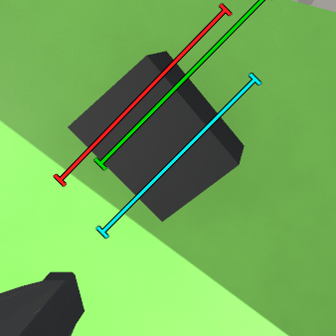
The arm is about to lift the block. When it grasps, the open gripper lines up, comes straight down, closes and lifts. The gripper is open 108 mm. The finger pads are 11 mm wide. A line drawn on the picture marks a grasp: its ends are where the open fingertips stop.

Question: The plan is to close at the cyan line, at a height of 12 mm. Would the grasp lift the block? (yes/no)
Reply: yes
